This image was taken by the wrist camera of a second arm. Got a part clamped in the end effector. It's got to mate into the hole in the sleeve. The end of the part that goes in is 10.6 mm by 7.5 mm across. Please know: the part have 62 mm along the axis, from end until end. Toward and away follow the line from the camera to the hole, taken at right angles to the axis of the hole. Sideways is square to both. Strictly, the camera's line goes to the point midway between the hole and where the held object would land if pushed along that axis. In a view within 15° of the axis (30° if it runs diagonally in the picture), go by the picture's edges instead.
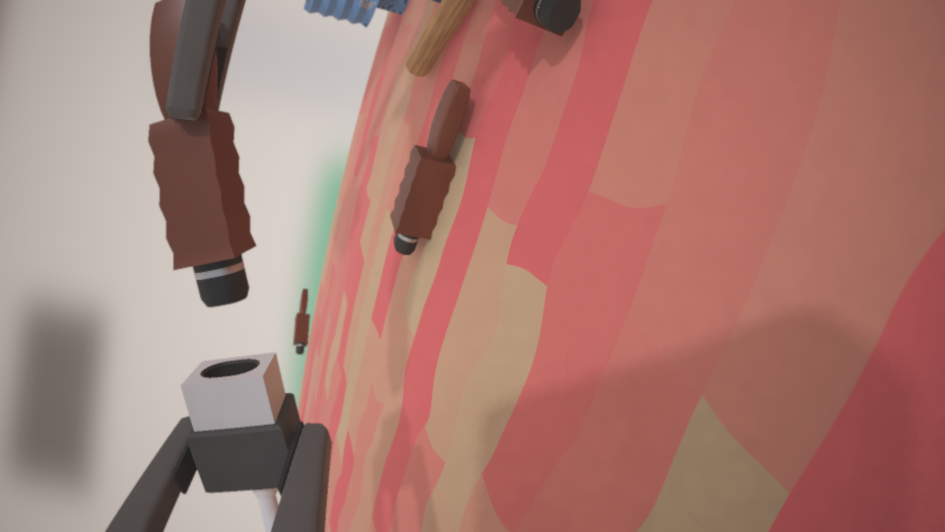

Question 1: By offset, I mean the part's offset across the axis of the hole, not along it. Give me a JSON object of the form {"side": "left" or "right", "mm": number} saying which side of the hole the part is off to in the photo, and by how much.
{"side": "right", "mm": 2.4}
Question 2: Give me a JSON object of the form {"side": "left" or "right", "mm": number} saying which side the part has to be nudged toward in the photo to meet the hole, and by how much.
{"side": "left", "mm": 2.4}
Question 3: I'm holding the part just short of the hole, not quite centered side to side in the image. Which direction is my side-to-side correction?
Leftward.
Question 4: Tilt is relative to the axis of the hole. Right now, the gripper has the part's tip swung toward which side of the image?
Right
